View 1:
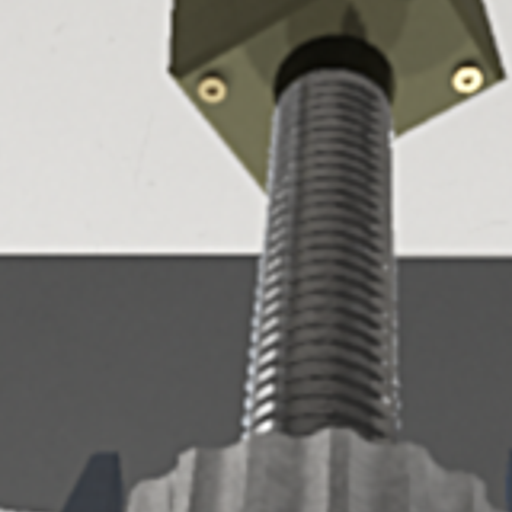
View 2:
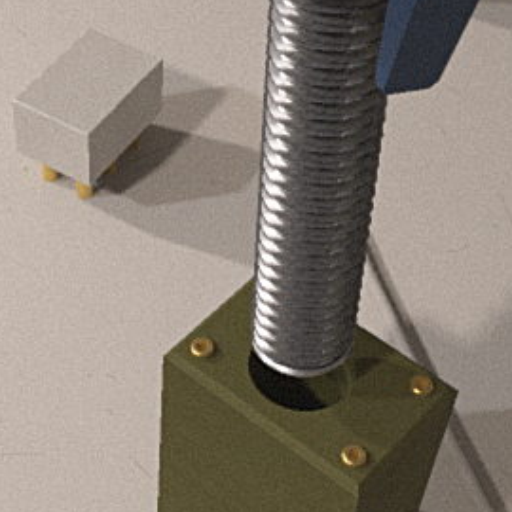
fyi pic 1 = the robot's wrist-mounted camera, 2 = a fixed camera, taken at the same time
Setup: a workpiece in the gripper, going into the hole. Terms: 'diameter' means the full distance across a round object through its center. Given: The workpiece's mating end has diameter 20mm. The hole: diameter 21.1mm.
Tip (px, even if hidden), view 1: (333, 118)
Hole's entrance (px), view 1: (334, 89)
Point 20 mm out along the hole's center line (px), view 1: (342, 155)
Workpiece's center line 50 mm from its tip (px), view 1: (326, 318)
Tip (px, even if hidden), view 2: (301, 340)
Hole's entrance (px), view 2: (301, 367)
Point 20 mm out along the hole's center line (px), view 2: (312, 302)
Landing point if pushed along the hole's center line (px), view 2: (297, 365)
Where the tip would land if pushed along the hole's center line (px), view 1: (331, 92)

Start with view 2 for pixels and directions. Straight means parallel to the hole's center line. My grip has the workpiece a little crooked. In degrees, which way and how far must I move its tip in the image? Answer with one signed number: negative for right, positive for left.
3°

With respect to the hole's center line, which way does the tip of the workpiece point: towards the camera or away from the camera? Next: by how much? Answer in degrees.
Towards, 4°

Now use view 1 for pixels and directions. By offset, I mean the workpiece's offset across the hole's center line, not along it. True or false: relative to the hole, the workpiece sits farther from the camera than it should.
True

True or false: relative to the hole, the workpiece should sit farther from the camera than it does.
False
